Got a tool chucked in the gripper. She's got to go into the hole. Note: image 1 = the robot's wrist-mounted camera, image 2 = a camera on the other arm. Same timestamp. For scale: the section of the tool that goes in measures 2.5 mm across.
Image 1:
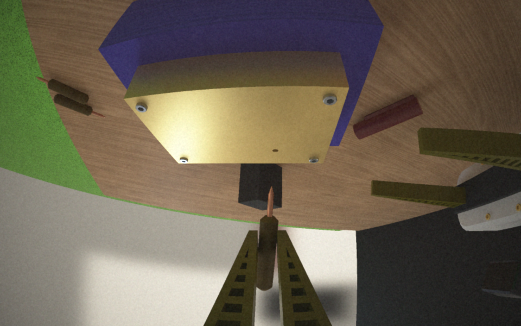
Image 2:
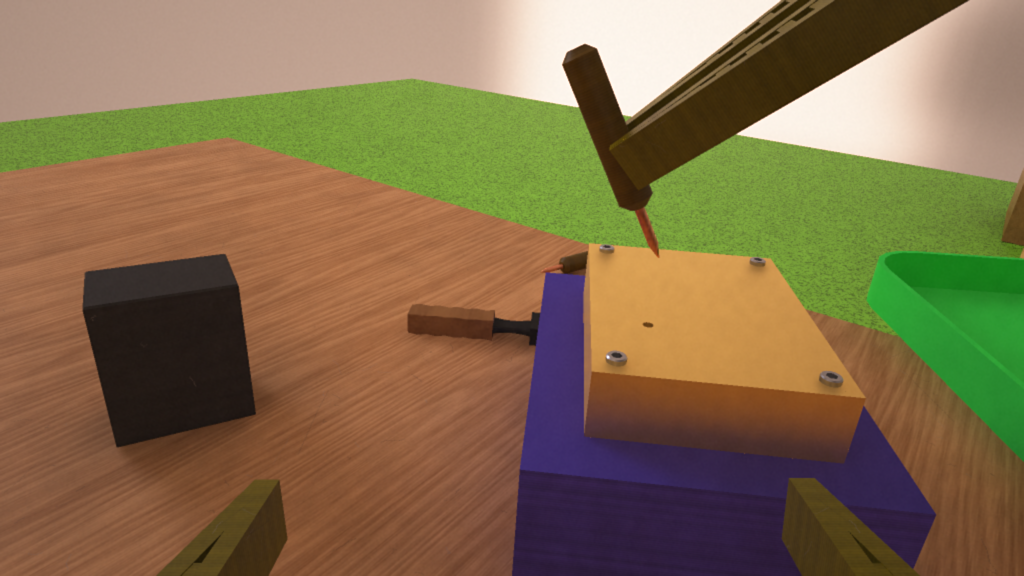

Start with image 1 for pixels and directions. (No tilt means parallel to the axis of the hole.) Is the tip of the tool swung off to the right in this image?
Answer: Yes.
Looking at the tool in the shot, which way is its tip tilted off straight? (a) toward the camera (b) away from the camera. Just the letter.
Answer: a
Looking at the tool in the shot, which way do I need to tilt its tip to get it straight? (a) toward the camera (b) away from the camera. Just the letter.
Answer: b
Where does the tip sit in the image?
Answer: [271, 186]
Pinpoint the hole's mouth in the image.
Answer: [275, 150]
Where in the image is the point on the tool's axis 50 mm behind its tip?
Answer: [264, 285]
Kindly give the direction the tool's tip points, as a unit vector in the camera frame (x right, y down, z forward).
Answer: [0.06, -1.00, -0.07]
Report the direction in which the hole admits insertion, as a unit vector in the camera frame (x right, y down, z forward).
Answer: [0.03, -0.91, 0.41]
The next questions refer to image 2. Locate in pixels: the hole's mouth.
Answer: [648, 324]
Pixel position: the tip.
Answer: [658, 257]
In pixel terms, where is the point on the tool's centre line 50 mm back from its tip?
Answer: [578, 55]
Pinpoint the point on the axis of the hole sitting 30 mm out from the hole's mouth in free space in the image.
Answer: [666, 209]
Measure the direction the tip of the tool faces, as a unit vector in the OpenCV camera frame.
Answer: [0.41, 0.87, 0.28]
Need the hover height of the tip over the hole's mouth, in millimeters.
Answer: 17.5 mm
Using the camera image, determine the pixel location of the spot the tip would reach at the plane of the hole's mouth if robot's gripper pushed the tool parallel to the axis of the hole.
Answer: [648, 322]
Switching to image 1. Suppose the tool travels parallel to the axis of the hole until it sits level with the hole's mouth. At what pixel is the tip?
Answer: [272, 150]
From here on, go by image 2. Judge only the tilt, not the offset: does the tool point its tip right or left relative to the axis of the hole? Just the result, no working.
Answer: right
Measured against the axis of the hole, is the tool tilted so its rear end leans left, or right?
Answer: left
